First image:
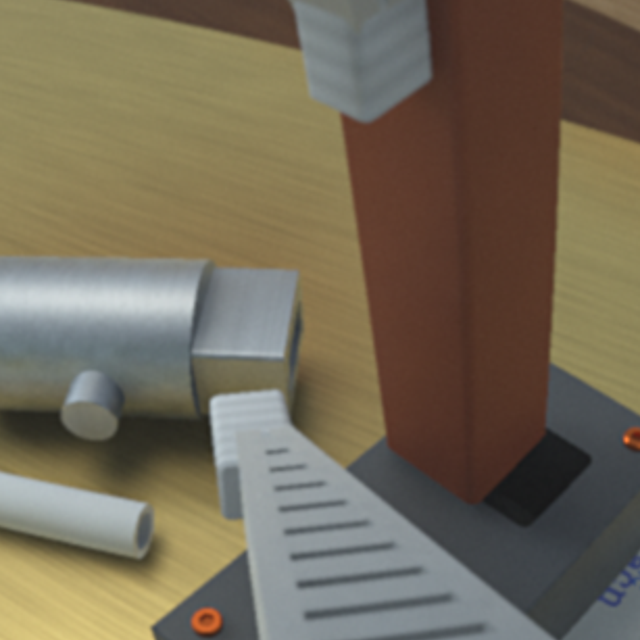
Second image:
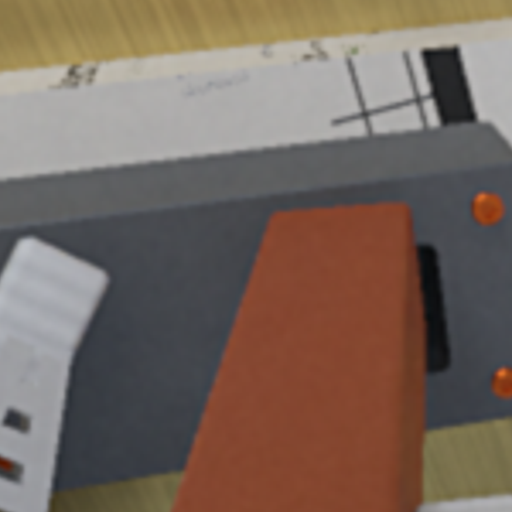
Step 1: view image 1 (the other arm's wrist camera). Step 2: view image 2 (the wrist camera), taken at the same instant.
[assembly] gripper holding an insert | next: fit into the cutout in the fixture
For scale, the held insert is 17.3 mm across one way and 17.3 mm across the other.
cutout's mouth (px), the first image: (514, 462)
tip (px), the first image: (466, 437)
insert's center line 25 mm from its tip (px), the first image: (462, 322)
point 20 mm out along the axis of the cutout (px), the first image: (528, 365)
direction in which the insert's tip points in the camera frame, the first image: [0.14, 0.62, 0.77]
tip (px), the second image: (348, 274)
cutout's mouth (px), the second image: (377, 317)
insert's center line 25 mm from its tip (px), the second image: (338, 343)
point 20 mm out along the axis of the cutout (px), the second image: (394, 370)
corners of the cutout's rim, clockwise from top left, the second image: (296, 261), (436, 242), (452, 370), (319, 391)
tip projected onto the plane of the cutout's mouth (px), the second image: (346, 268)
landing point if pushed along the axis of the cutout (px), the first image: (465, 449)

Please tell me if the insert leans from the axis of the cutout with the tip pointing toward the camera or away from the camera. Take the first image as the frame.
away

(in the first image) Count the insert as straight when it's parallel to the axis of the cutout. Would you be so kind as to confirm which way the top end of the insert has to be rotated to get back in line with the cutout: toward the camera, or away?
Away

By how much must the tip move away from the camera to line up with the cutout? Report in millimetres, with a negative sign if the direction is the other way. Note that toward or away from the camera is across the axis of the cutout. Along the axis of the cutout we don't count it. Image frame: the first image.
-1.4

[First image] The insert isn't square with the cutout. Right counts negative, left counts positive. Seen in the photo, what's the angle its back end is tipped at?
4.0°

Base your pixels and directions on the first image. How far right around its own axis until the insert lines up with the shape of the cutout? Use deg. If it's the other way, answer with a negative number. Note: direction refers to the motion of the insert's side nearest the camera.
1.0
